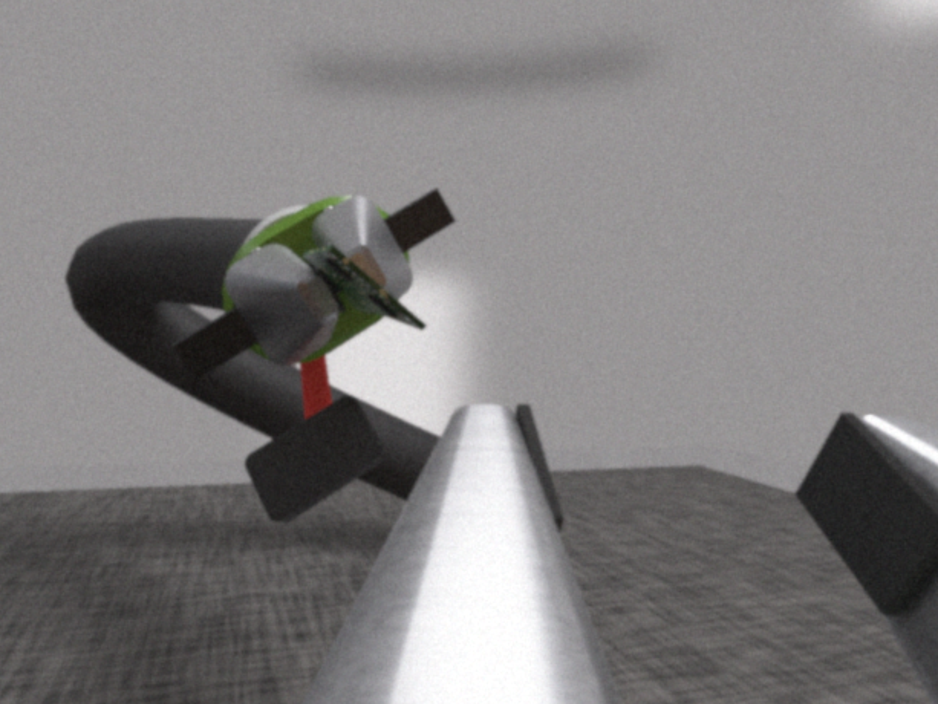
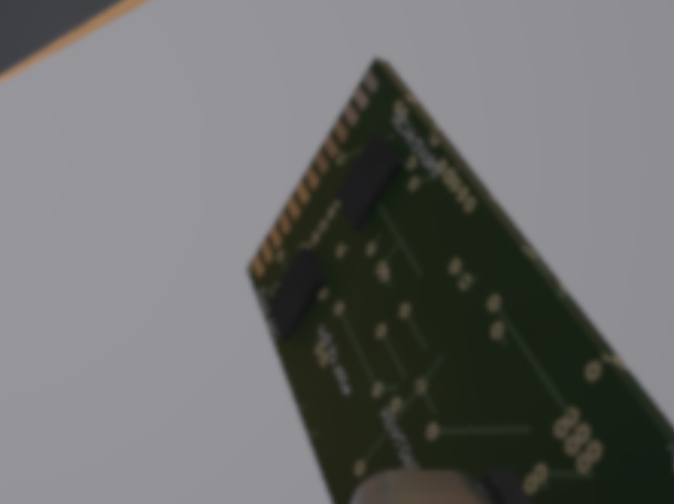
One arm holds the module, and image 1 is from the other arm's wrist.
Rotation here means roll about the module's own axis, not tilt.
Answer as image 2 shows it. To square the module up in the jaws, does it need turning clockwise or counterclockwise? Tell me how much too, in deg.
counterclockwise, 19 deg
